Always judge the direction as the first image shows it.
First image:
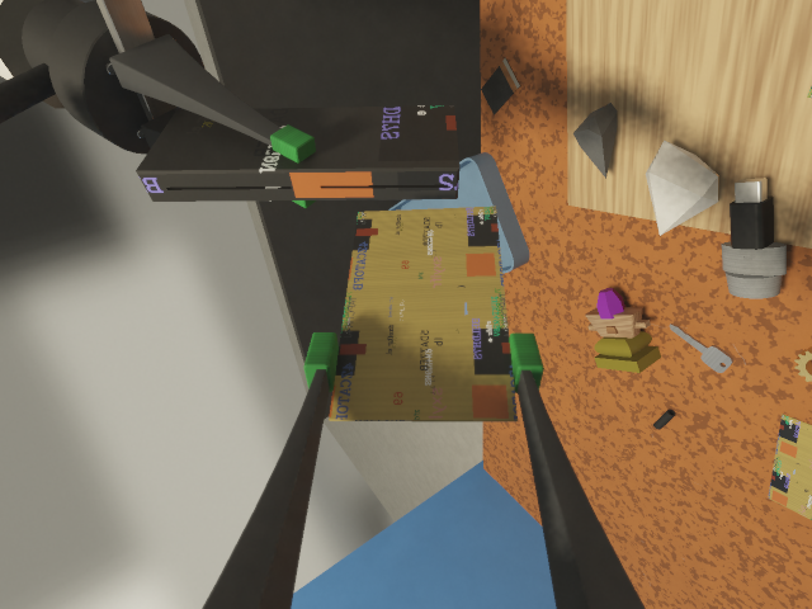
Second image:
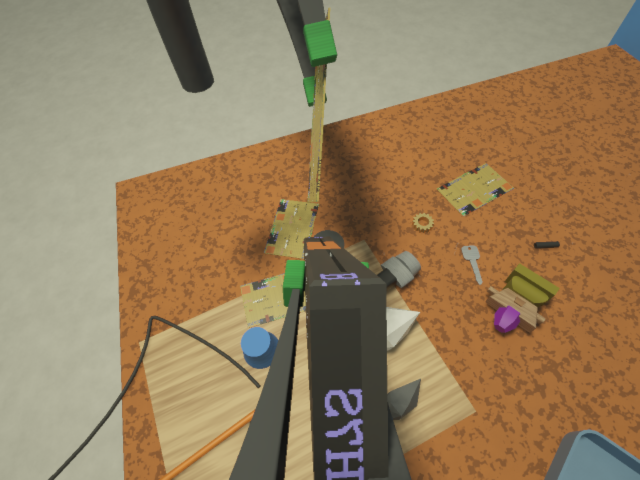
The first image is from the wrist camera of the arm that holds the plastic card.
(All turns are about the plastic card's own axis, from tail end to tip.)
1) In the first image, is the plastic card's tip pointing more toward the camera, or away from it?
away
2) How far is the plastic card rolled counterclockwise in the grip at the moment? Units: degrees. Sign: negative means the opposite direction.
3.6
